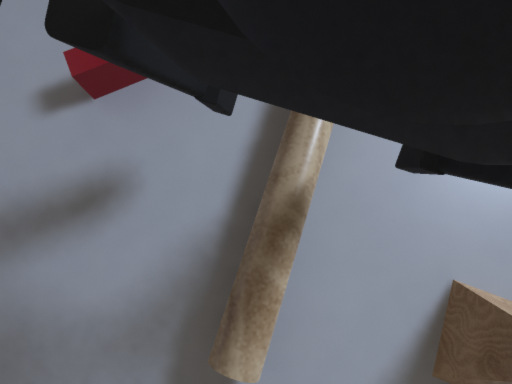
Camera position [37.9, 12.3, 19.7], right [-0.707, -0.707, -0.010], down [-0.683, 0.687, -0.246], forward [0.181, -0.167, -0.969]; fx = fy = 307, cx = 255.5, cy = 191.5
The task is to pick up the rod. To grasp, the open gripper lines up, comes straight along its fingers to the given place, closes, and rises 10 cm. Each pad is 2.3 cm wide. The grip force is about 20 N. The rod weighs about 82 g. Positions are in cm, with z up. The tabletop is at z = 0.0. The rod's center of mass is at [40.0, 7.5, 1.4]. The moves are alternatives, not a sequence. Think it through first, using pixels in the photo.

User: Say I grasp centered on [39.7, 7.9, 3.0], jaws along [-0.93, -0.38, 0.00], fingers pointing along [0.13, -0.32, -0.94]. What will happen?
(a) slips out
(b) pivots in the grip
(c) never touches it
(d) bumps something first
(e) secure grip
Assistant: Open fingertips: [224, 163] and [361, 218]
Their height above the table: 3.0 cm
Way in: clear.
The fingers overlap it by 0.3 cm from their tips.
They meet a corner or a slope.
That's too steep for friction to hold.
Answer: a

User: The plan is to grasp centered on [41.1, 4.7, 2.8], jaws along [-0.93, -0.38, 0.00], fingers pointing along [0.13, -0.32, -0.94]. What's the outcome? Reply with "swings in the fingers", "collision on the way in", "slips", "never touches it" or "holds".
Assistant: Open fingertips: [247, 113] and [378, 162]
Their height above the table: 2.8 cm
Way in: clear.
The fingers overlap it by 0.5 cm from their tips.
They meet a corner or a slope.
That's too steep for friction to hold.
Answer: slips

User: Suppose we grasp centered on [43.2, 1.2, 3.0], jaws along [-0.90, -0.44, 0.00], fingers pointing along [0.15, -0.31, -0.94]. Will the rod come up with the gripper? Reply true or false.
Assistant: Open fingertips: [262, 59] and [390, 96]
Their height above the table: 3.0 cm
Way in: clear.
The fingers overlap it by 0.3 cm from their tips.
They meet a corner or a slope.
That's too steep for friction to hold.
Answer: false

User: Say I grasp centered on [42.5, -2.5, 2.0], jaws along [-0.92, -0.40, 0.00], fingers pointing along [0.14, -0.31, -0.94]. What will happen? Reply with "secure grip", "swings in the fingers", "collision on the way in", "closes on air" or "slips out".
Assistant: Open fingertips: [308, 39] and [427, 77]
Their height above the table: 2.0 cm
Way in: clear.
The fingers overlap it by 1.4 cm from their tips.
Width at the pads: 2.8 cm
Once gripped, the pads press on it about 5° from head-on.
Weight: about 82 g
Center of mass: [289, 188]
The pads can hold that.
Answer: secure grip

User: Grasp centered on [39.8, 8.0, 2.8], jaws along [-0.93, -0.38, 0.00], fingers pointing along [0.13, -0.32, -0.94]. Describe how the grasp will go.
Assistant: Open fingertips: [223, 164] and [359, 219]
Their height above the table: 2.8 cm
Way in: clear.
The fingers overlap it by 0.5 cm from their tips.
They meet a corner or a slope.
That's too steep for friction to hold.
Answer: It slips out of the fingers as they lift.
